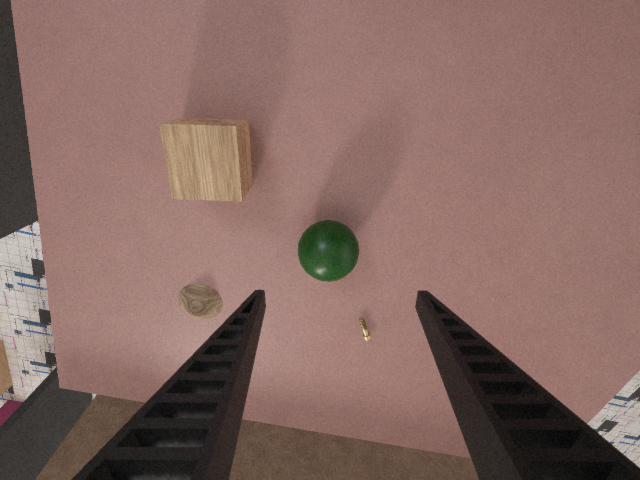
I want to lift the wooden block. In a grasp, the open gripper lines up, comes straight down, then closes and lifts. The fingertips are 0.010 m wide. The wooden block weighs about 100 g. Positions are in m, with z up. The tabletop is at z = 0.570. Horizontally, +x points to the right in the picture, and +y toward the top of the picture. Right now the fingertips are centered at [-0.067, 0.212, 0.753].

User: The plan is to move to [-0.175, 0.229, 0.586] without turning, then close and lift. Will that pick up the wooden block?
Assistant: Yes.

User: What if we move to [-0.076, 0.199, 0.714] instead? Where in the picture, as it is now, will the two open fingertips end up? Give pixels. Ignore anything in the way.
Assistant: [261, 277] and [380, 278]

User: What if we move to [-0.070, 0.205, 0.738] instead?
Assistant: [263, 292] and [400, 292]

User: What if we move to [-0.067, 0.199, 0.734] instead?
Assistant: [272, 296] and [403, 296]

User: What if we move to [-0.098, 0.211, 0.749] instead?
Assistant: [201, 295] and [349, 296]
